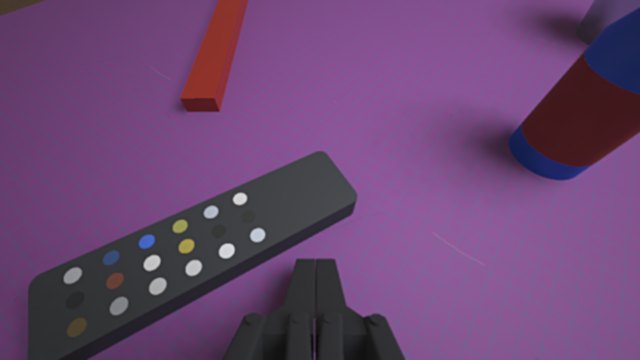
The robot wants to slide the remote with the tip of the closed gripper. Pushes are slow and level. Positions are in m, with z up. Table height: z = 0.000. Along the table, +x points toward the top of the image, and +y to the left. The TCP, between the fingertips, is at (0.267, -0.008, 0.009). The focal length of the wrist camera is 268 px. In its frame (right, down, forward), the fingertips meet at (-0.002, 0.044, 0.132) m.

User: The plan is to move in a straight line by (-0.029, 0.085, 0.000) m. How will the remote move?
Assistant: It slides along with almost no turn.

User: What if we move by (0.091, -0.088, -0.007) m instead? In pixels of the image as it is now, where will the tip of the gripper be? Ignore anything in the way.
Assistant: (440, 141)
